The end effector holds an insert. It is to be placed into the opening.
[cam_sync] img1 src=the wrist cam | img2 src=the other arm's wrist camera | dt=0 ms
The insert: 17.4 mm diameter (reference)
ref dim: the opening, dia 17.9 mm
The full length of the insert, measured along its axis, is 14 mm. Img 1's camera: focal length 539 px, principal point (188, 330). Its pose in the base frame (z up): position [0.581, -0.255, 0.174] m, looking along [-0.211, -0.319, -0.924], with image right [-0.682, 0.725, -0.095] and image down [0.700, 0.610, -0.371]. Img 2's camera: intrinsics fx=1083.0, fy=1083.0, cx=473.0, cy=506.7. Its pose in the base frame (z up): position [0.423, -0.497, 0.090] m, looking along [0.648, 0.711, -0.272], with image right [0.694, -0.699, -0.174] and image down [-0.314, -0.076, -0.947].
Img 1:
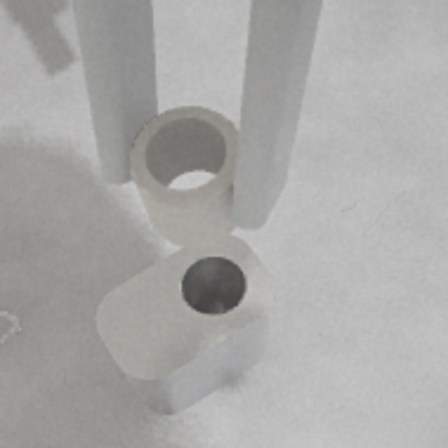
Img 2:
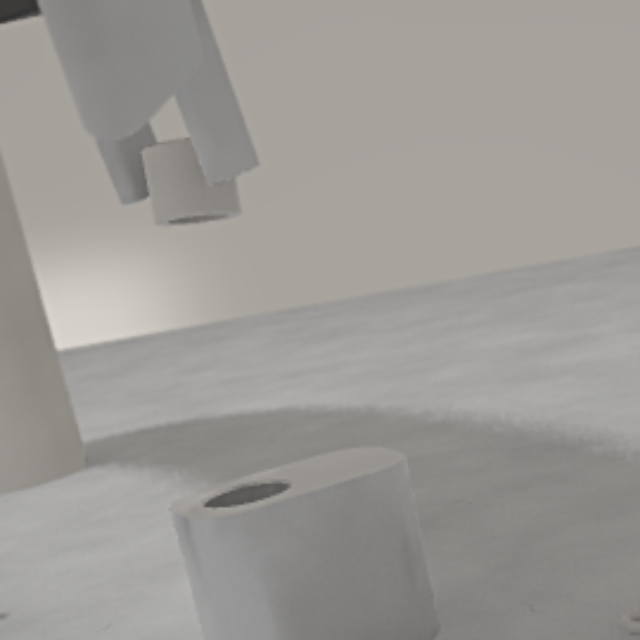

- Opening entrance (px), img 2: (246, 492)
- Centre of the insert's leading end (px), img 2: (198, 218)
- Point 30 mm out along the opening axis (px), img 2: (212, 349)
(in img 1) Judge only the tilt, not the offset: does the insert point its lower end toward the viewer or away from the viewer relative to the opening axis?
Away
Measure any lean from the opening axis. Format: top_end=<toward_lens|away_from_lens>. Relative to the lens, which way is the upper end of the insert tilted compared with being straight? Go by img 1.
top_end=toward_lens
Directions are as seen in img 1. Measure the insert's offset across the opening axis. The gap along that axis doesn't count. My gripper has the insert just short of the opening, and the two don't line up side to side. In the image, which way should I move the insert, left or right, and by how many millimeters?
Right, 1 mm
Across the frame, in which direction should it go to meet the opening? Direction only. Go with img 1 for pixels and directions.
right
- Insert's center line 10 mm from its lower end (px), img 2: (189, 168)
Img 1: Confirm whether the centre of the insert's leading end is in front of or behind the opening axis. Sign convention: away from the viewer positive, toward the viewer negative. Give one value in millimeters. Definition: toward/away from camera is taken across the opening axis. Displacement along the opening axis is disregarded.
-12
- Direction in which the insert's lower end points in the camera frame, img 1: [0.13, 0.28, 0.95]
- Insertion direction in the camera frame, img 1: [0.09, 0.37, 0.92]
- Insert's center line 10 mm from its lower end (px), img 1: (189, 169)
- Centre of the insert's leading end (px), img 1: (196, 201)
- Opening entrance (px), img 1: (213, 283)
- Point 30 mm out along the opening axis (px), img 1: (206, 223)
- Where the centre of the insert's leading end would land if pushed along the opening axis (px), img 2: (260, 478)
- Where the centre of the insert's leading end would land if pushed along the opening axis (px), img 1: (213, 322)
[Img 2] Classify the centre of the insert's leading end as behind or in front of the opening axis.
Behind
